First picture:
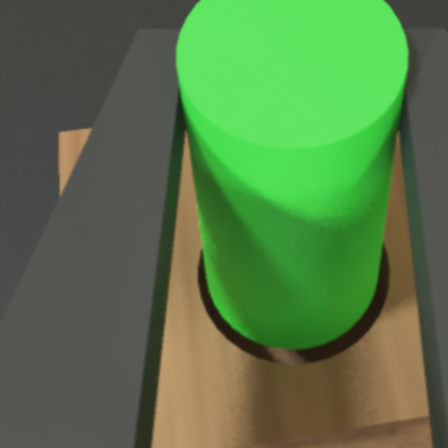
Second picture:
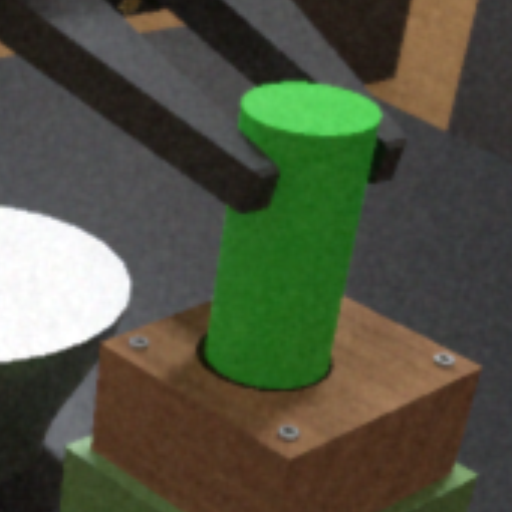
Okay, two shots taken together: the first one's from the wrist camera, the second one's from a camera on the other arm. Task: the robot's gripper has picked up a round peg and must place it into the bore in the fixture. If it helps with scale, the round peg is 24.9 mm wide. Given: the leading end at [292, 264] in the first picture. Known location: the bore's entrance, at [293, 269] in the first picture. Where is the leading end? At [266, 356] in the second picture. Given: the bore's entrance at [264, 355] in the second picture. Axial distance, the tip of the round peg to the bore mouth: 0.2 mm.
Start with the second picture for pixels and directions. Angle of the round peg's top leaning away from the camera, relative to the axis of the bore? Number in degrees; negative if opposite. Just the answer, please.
0
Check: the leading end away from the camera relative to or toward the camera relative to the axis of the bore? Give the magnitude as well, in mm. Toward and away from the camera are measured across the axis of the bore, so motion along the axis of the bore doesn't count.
toward, 0.3 mm
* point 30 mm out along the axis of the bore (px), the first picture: [294, 160]
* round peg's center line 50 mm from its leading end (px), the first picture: [292, 58]
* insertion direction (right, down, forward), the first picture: [0.00, 0.66, 0.75]
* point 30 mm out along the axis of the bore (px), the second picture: [288, 218]
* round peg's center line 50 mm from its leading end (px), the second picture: [309, 116]
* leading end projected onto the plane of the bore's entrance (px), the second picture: [266, 356]
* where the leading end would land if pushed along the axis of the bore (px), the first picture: [292, 265]
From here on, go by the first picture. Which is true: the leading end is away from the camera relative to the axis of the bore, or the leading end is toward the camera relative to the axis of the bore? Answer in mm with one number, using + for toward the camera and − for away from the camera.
-0.6
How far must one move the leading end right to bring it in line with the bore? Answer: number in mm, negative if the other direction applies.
0.2
